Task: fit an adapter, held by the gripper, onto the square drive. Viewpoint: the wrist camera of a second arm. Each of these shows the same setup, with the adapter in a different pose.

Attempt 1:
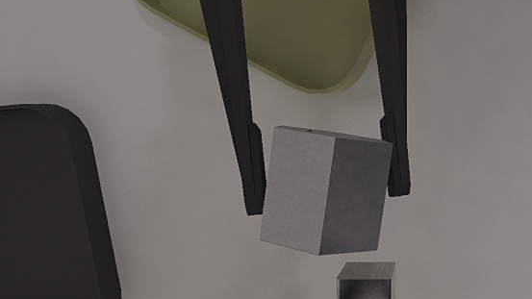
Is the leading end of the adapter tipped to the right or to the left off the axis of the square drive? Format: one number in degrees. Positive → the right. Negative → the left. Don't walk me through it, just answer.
-9

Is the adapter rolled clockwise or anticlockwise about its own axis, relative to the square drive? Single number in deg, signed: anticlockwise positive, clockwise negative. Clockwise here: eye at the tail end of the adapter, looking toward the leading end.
13
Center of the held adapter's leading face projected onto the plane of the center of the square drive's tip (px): [321, 270]

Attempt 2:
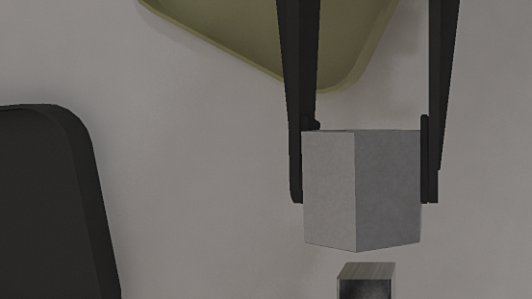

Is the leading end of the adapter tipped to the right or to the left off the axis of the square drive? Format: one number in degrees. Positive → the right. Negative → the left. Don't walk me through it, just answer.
0

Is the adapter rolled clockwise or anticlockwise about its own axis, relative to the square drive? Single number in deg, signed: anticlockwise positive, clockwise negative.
0
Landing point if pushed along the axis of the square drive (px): [367, 270]

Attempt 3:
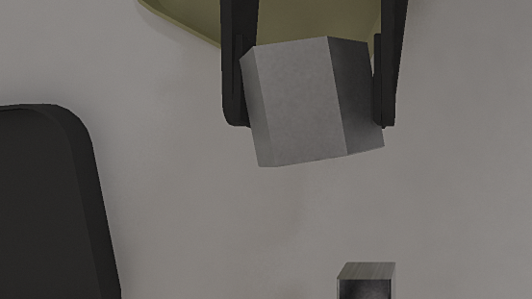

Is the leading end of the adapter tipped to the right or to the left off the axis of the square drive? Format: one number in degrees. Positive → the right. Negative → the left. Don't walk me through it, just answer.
9

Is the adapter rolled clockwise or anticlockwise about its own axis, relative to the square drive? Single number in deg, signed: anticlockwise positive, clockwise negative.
-25
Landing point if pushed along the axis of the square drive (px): [324, 269]

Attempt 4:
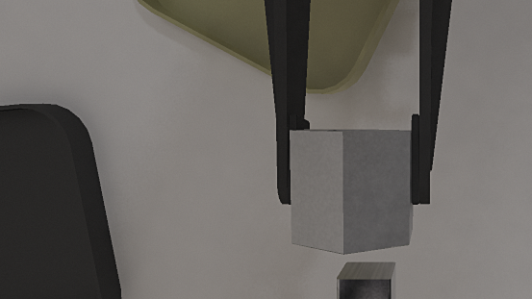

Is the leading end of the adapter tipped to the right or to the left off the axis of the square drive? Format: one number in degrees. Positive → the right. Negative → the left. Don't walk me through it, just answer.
-1

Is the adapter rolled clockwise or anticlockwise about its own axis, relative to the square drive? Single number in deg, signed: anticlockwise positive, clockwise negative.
0
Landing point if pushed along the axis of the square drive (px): [357, 272]

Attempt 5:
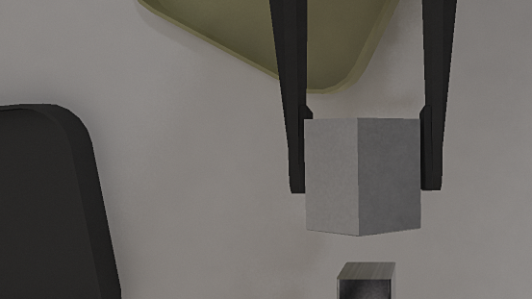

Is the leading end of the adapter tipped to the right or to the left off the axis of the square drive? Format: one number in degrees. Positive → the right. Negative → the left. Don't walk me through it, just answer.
0

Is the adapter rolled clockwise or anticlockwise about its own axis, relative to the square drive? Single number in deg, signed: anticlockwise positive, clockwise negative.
2
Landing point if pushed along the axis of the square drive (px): [368, 268]

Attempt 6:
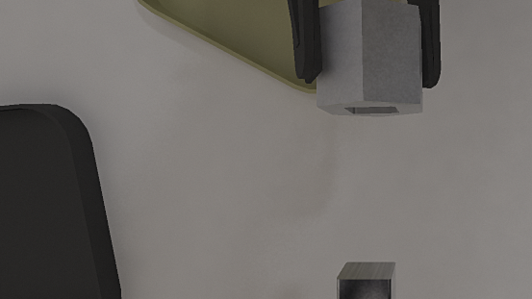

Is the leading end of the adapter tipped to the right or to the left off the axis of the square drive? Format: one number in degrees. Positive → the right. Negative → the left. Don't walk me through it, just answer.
0

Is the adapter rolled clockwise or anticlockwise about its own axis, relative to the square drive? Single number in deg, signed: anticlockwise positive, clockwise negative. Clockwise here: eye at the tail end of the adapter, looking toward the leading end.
-1
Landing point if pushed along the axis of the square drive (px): [374, 252]

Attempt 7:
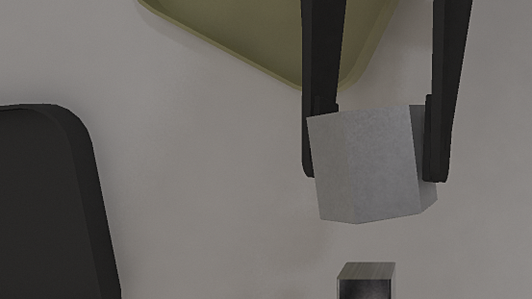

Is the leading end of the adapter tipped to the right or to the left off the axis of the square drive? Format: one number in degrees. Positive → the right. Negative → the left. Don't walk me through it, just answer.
6

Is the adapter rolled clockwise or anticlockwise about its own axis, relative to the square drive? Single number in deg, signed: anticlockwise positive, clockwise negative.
-15
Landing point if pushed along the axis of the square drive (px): [381, 262]
